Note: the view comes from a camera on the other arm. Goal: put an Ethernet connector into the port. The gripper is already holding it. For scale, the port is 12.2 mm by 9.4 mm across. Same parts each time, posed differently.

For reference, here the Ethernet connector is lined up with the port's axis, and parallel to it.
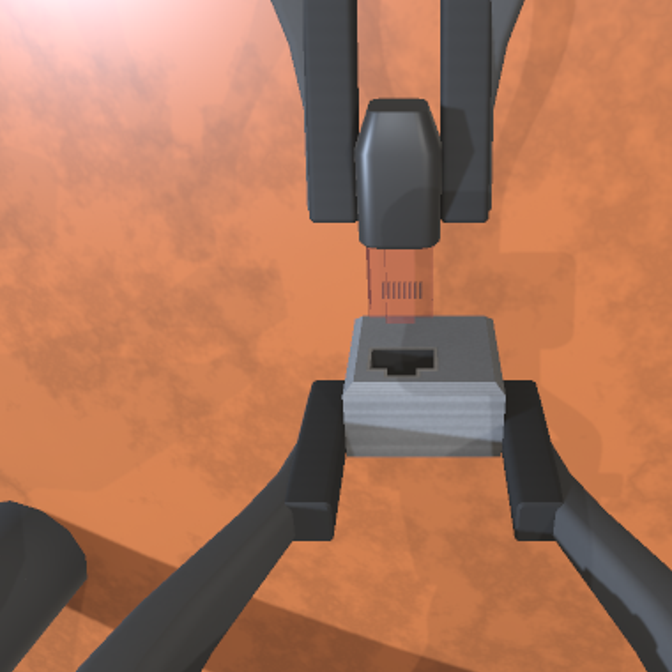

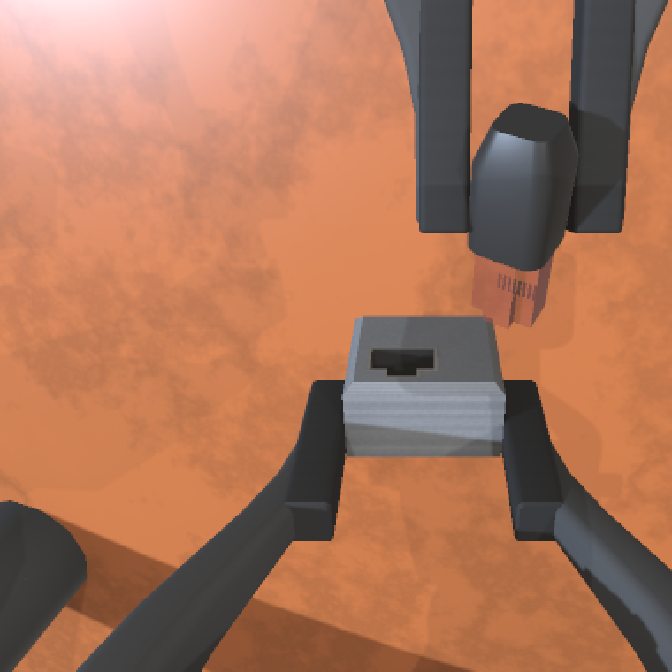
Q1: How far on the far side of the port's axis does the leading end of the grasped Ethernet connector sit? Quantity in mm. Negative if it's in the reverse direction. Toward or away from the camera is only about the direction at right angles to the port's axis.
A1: -0.7
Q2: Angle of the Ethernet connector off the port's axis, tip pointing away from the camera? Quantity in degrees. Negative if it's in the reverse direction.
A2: 14.9
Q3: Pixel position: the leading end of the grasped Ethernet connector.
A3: (508, 307)
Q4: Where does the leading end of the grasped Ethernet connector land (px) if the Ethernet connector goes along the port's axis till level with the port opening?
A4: (504, 363)
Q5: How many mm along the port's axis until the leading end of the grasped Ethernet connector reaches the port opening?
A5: 12.3 mm

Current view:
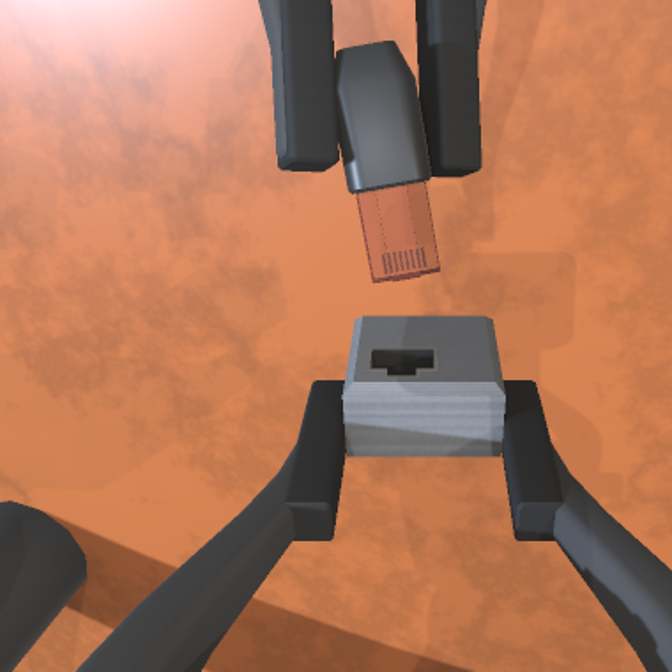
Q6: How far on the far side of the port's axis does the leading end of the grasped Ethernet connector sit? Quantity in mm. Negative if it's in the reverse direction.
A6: -5.4
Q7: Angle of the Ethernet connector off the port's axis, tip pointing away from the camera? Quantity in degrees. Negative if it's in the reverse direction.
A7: -18.6
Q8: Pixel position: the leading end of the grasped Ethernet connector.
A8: (406, 275)
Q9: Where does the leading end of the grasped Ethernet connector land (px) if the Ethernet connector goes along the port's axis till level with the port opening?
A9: (407, 374)
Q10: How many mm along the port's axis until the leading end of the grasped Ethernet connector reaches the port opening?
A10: 20.4 mm

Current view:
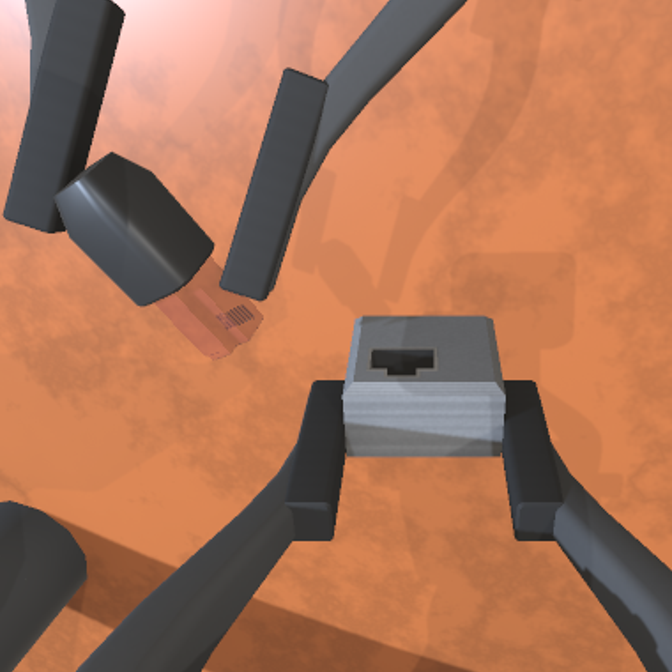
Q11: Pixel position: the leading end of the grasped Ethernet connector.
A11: (235, 337)
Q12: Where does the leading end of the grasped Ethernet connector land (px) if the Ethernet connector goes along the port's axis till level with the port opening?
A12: (240, 370)
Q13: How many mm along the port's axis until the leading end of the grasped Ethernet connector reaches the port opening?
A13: 7.2 mm

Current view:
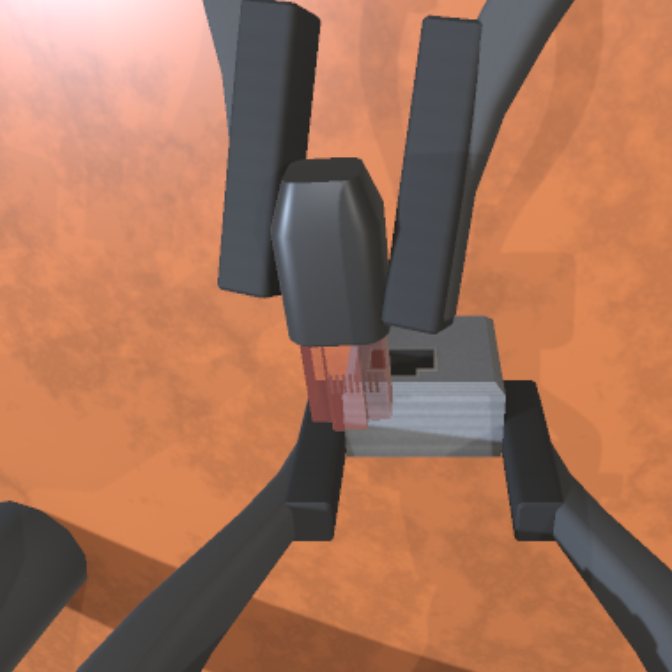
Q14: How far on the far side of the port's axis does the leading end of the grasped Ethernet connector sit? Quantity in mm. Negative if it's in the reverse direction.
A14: -29.1
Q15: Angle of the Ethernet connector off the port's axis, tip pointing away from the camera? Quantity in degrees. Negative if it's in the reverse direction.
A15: 0.0
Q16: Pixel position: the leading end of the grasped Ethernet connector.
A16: (353, 408)
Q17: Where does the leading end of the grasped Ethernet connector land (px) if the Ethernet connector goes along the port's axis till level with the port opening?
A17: (357, 459)
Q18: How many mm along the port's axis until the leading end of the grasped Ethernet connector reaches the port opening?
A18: 10.0 mm

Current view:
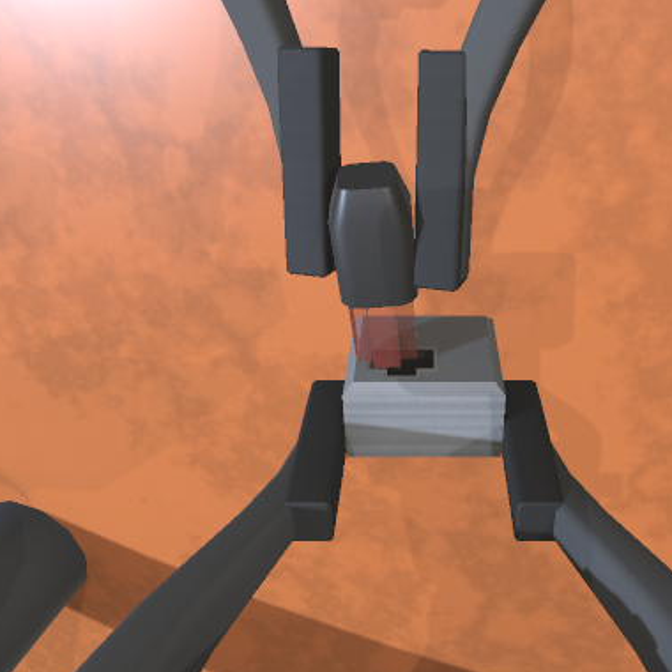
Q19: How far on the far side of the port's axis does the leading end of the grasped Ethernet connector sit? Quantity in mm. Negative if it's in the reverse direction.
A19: 1.9
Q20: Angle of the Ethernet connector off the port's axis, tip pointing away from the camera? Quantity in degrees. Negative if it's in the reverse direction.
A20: 8.1
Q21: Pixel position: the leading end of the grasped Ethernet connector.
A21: (387, 349)
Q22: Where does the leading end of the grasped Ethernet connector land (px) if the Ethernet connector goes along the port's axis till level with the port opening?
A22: (387, 354)
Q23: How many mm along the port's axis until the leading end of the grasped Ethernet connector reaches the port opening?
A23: 1.0 mm

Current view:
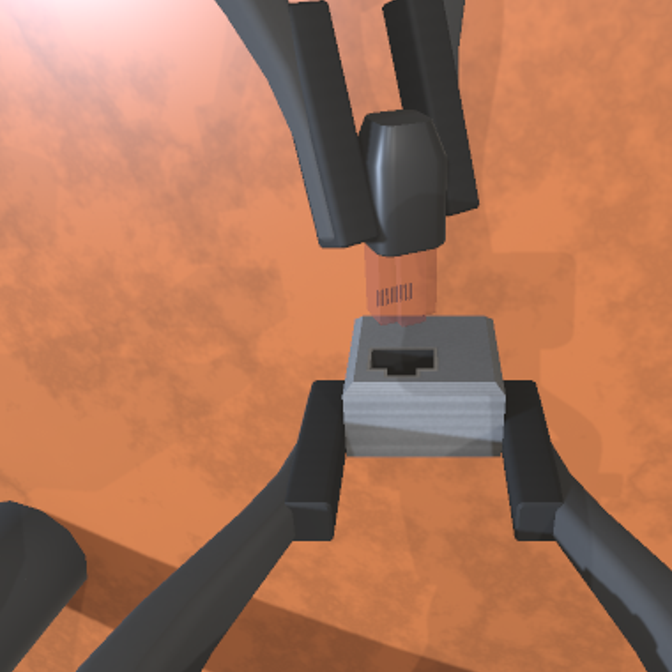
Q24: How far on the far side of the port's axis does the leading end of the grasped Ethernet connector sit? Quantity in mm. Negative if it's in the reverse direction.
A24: 4.6
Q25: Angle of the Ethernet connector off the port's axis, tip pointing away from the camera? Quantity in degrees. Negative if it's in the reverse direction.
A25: 0.0
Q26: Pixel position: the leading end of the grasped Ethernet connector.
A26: (401, 312)
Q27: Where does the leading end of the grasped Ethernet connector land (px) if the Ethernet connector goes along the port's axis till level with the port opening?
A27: (402, 346)
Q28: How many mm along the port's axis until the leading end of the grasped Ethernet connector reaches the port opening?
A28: 7.8 mm

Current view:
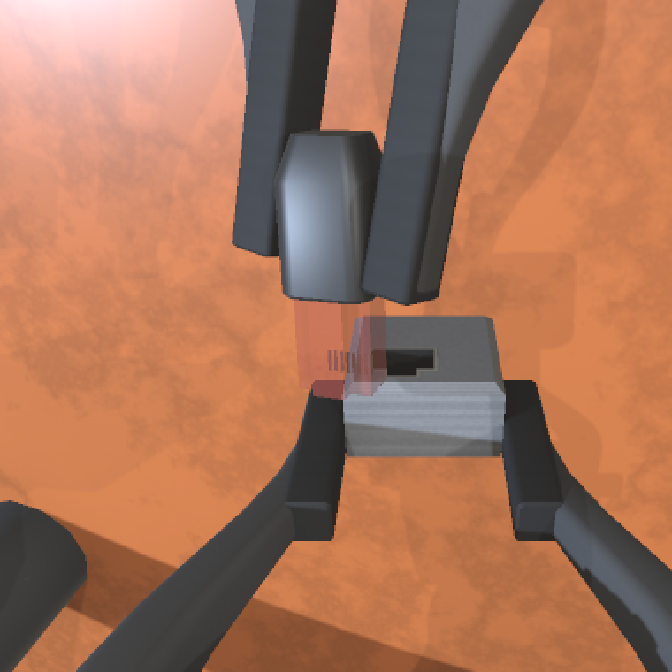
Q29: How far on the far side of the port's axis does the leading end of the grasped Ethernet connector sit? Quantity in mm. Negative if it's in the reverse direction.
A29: -26.1
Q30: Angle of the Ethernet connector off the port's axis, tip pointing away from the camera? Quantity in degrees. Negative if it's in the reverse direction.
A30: -10.6
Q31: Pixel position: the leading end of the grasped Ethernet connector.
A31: (343, 384)
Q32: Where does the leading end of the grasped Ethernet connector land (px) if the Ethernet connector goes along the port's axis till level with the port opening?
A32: (347, 448)
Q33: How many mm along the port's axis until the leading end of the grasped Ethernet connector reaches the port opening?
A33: 12.5 mm
